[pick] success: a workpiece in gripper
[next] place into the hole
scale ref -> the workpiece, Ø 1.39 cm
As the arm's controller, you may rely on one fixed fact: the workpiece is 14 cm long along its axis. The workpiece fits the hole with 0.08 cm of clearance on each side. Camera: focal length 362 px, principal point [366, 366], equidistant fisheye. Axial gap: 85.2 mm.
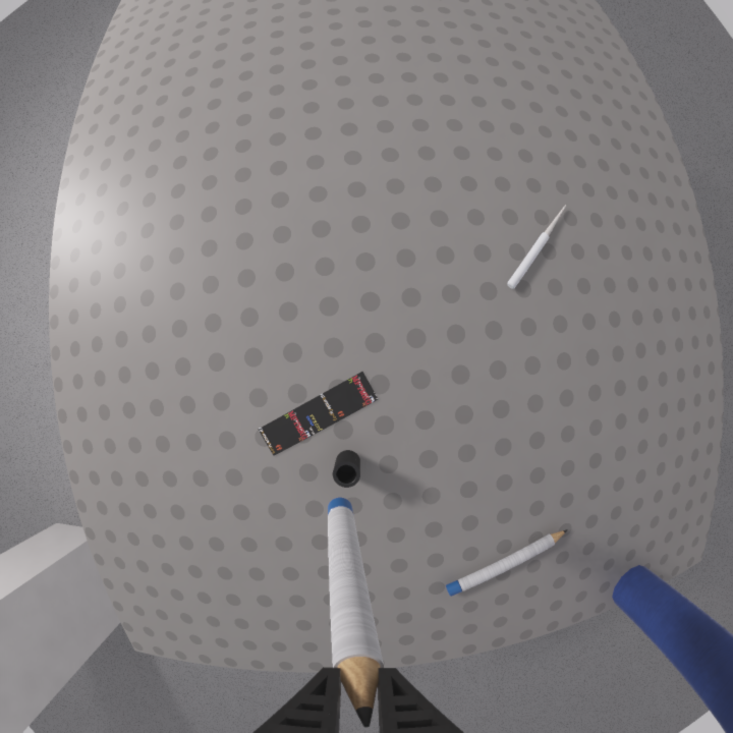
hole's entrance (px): [346, 474]
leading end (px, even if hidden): [339, 507]
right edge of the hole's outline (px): [356, 476]
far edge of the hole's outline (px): [345, 483]
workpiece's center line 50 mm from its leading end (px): [344, 551]
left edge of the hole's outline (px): [336, 473]
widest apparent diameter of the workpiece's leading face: 21 px
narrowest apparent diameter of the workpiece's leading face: 19 px
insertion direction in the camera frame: [-0.01, -0.02, 1.00]
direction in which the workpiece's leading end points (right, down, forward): [-0.11, -0.02, 0.99]
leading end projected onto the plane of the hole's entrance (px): [346, 465]
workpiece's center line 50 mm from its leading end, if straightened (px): [333, 552]
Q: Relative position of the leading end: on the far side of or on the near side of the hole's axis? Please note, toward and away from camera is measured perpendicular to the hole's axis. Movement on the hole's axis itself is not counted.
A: near side
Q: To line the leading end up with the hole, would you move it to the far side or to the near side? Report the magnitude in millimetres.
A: far side, 8.0 mm
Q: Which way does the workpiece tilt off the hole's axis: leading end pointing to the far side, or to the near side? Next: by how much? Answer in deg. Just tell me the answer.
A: far side, 1 degree
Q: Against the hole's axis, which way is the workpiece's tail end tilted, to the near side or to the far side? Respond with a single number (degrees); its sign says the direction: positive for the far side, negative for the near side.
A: -1
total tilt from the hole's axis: 5 degrees
